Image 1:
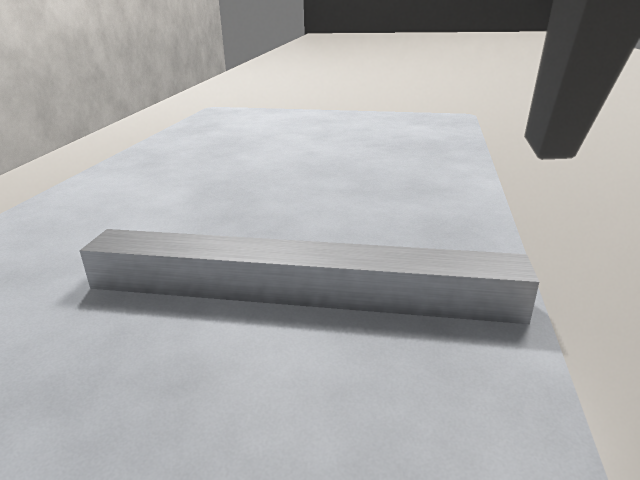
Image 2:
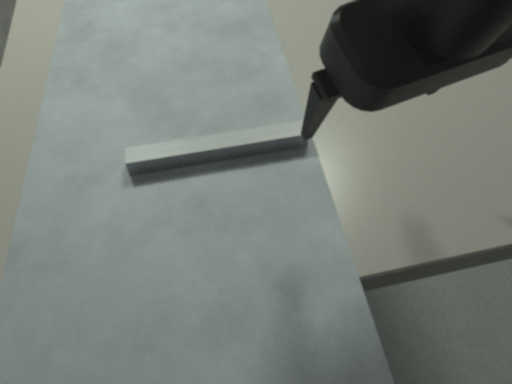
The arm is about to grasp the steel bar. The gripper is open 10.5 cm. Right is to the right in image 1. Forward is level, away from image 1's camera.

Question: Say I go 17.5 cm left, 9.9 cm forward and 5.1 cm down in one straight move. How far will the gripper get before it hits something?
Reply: All the way
